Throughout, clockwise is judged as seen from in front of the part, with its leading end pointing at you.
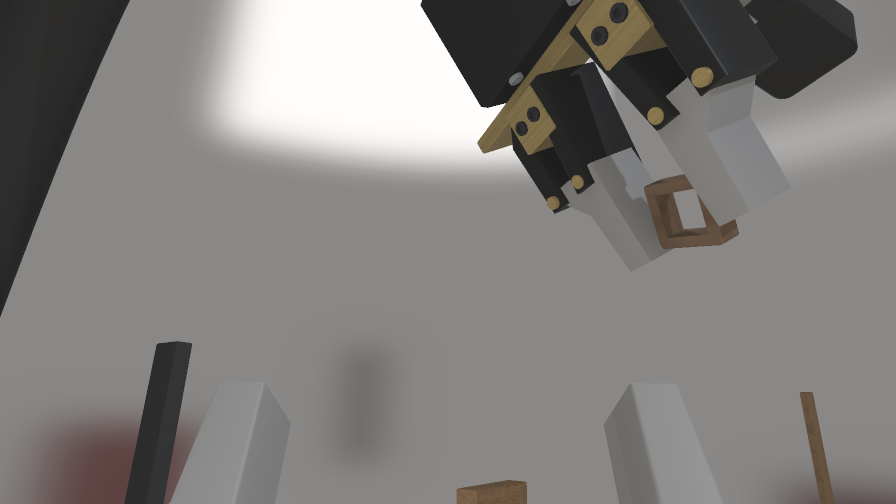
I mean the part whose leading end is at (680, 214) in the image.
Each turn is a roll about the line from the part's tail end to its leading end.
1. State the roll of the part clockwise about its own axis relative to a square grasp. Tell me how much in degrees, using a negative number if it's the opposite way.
19.7
